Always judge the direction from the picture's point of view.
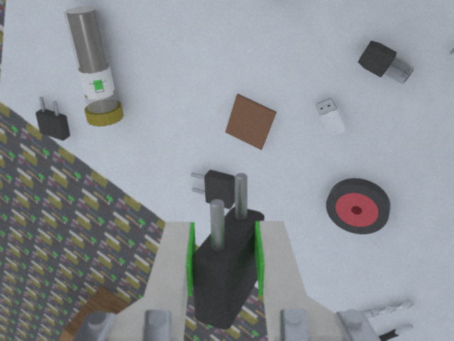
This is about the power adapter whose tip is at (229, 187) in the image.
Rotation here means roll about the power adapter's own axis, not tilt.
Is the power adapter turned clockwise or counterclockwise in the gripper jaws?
Clockwise
